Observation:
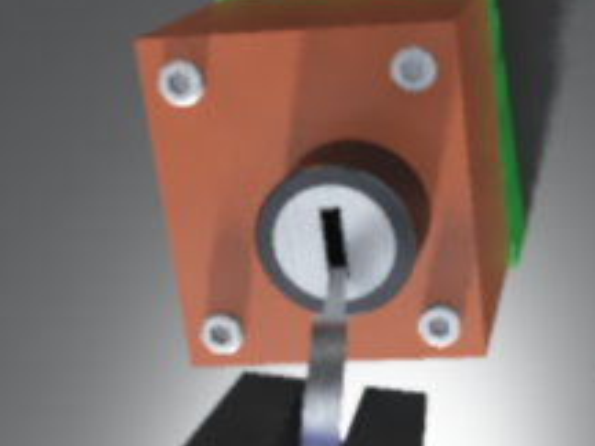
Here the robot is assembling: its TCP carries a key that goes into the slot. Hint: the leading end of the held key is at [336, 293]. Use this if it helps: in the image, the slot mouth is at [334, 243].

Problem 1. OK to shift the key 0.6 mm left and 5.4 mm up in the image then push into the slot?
Not yet. Tilt the key's back end 11.8° left, pivoting on its leading end. Twist it 9.6° counterclockwise, as seen from its back end. Then make that move, and slide it straight in.
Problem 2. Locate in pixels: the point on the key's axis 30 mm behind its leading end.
[325, 419]
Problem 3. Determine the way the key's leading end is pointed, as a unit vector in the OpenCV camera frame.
[-0.15, -0.26, 0.96]
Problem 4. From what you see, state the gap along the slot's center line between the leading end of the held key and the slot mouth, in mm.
2.4 mm
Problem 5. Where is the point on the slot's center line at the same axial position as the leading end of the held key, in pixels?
[329, 251]
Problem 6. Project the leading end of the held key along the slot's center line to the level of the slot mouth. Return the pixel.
[341, 285]
